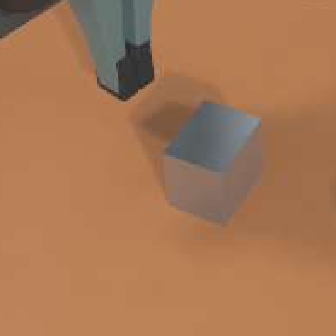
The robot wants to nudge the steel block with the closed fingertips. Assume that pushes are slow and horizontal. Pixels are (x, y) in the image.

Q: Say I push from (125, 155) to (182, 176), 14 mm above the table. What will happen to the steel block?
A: It slides, and turns counterclockwise by about 30° (seen from above).

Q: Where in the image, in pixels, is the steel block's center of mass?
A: (214, 162)
